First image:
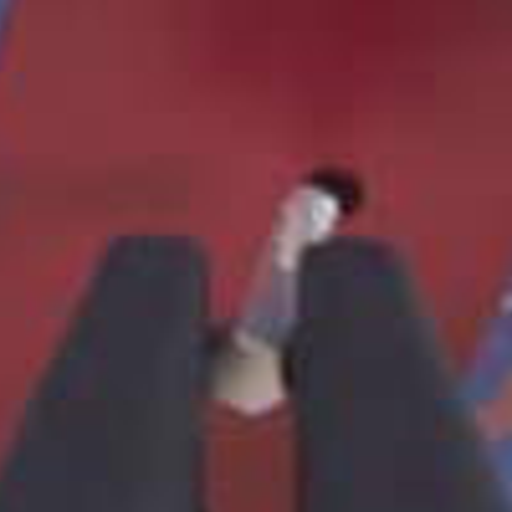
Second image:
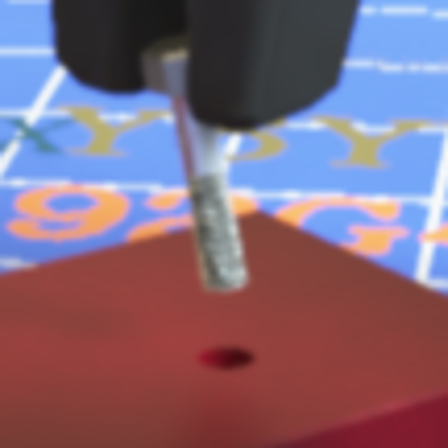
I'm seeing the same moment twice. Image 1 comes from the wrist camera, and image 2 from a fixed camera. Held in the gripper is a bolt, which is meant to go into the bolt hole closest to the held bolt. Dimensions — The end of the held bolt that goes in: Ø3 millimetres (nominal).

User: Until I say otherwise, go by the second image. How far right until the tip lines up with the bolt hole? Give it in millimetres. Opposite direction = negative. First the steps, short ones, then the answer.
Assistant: Tip at (225, 284), bolt hole at (226, 358)
Gap along the axis ≈ 4.7 mm
Pushed straight in, it lands at (225, 347)
Its miss has a component of 1.1 px left
Scale that way ≈ 14.78 px/mm
Offset = 1.1 / 14.78 = 0.1 mm
Answer: 0.1

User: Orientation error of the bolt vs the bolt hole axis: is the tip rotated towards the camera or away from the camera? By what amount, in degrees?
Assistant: 1° towards

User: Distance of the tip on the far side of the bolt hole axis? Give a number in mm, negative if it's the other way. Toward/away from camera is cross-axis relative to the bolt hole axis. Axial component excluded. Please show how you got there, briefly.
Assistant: The second image: tip at (225, 284), bolt hole at (226, 358)
The first image: tip at (312, 209), bolt hole at (333, 194)
Let g be the gap along the axis, d the offset away from the second image's camera, and s the offset to the right in the second image
s ≈ -0.1 mm
In the second image it looks 5.0 mm out along the axis: 0.92 g + 0.38 d = 5.0
In the first image it looks 1.0 mm out along the axis: 0.47 g - 0.68 d - 0.56 s = 1.0
Solving: g = 4.7 mm, d = 1.8 mm
Answer: 1.8

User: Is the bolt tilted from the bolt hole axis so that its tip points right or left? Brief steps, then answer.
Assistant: Tip at (225, 284)
10 mm back along its center line: (199, 146)
If it were straight, that would be at (225, 145)
The difference has a component of 26.0 px left
At about 15.02 px/mm, that's 26.0 / 15.02 = 1.7 mm
Its rear end leans asin(1.7 / 10) = 10° that way, so its tip points right
Answer: Right
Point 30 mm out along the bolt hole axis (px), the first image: (300, 467)
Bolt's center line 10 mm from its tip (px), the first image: (273, 302)
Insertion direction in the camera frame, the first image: [0.08, -0.41, 0.91]
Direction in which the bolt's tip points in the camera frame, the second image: [0.17, 0.95, 0.27]
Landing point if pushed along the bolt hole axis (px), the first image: (316, 173)
